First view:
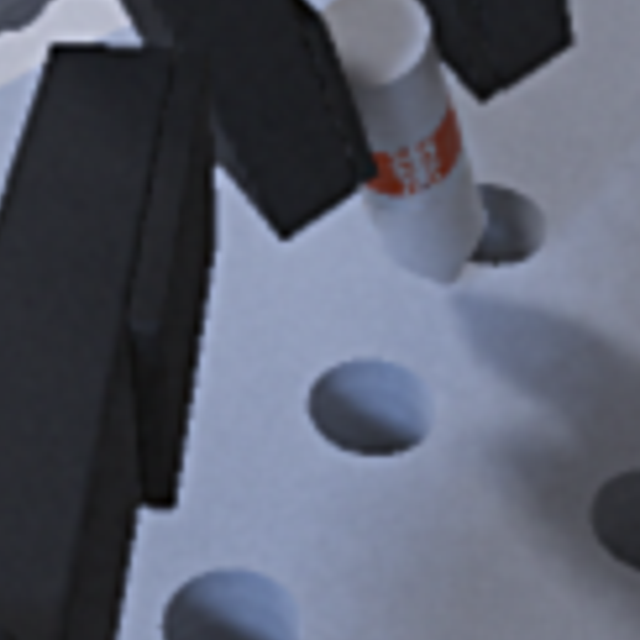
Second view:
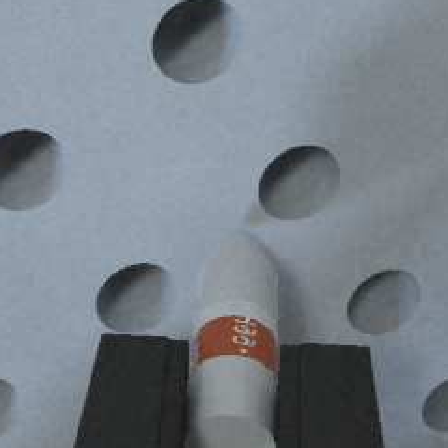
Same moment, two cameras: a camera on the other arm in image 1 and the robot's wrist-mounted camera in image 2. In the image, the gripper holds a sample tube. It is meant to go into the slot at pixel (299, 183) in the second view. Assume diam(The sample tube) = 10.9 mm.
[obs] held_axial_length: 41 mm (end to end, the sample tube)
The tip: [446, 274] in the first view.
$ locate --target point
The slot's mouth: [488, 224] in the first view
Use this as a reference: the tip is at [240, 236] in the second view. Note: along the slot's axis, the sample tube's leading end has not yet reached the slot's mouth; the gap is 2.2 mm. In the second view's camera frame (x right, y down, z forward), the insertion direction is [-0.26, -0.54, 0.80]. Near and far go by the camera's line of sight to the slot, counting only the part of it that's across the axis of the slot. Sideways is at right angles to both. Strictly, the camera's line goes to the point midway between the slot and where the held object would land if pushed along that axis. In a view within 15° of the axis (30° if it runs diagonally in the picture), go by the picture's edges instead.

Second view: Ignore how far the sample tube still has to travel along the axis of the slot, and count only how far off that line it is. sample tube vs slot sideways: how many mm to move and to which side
11.1 mm, right

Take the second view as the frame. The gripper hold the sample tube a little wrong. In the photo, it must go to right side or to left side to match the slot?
Right side

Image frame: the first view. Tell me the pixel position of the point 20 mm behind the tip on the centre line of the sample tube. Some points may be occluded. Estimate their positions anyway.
[410, 166]

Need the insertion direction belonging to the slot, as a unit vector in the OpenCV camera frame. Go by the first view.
[-0.04, 0.81, 0.59]

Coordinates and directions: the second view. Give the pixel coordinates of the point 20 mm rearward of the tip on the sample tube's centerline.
[235, 329]

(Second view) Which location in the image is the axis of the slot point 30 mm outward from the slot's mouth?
[385, 302]

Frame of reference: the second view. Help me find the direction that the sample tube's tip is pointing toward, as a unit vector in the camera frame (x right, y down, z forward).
[0.09, -0.63, 0.77]

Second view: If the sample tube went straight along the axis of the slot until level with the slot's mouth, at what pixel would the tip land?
[235, 227]

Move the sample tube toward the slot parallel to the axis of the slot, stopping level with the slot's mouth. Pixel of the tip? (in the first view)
[444, 290]
